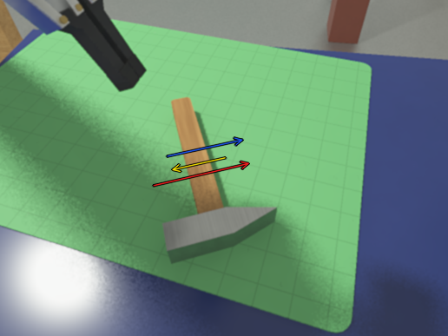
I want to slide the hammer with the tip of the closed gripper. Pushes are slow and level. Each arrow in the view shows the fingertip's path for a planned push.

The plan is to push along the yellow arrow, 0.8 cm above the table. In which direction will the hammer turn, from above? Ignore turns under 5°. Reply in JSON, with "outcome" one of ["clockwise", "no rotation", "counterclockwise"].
{"outcome": "counterclockwise"}

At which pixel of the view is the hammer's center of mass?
(210, 222)

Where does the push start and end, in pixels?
From (225, 157) to (172, 169)
